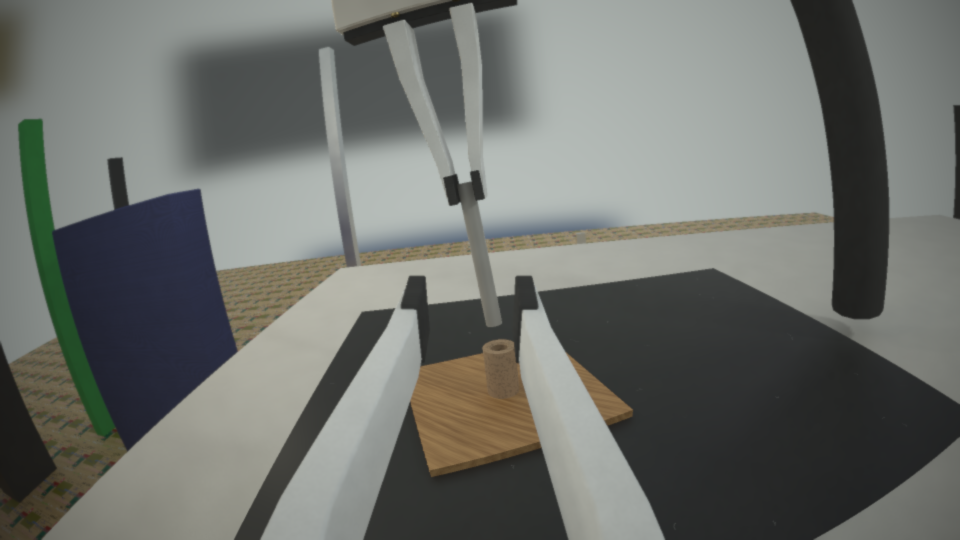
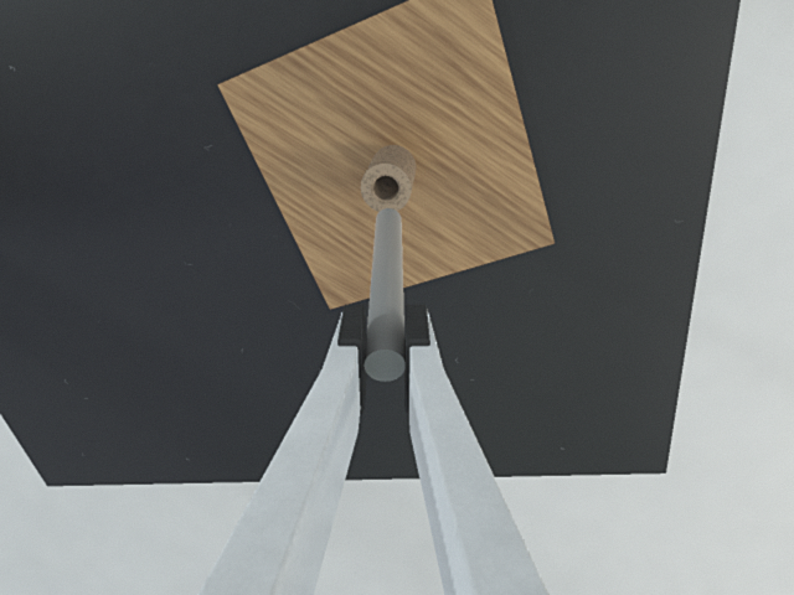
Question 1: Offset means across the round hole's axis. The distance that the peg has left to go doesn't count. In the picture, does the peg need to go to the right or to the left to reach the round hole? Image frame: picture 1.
It needs to go to the right.
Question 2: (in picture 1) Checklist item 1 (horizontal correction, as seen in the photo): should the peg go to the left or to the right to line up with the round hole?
Right
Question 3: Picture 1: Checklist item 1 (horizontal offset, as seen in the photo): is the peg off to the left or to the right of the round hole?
Left
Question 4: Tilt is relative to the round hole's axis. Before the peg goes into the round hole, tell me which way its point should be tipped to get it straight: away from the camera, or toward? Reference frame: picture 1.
Away
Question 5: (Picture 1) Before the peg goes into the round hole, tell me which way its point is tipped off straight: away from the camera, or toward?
Toward
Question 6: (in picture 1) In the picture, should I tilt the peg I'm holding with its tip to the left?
Yes
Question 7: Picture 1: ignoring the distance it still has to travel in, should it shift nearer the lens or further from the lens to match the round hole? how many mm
nearer the lens, 8 mm
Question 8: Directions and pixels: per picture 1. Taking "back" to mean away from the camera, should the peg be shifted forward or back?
forward
